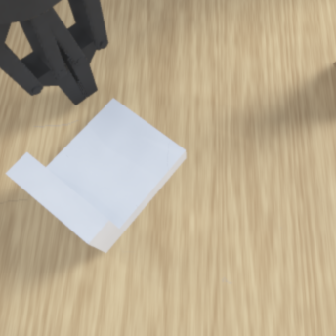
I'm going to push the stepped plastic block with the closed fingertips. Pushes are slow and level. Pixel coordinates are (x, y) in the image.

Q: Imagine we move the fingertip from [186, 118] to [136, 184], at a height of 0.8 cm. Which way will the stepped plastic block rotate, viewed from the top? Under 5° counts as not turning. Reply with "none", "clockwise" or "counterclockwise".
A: clockwise
